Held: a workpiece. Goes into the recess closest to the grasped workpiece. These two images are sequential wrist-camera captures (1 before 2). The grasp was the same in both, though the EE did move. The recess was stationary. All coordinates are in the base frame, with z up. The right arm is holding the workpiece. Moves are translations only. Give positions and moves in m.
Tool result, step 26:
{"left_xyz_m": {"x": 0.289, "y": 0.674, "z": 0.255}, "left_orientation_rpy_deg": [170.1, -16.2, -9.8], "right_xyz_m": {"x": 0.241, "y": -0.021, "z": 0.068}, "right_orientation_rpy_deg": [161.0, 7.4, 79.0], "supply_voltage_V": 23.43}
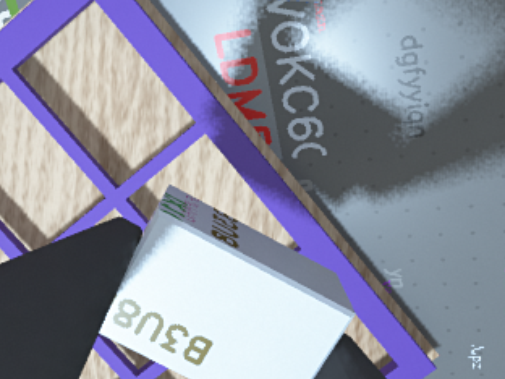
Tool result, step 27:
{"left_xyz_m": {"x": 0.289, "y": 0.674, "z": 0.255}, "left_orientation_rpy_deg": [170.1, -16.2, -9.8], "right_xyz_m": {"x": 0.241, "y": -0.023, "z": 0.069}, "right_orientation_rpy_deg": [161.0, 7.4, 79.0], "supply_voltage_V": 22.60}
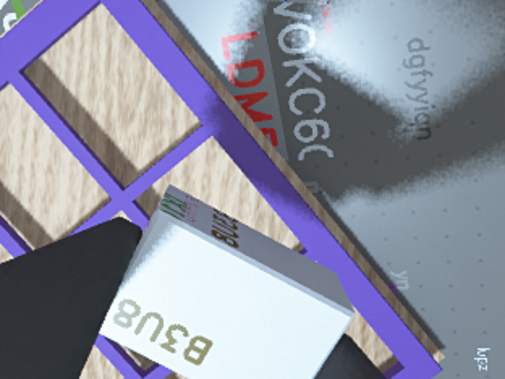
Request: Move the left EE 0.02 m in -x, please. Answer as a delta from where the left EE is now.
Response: {"x": -0.020, "y": 0.000, "z": 0.000}

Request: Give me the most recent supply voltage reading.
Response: 22.60 V
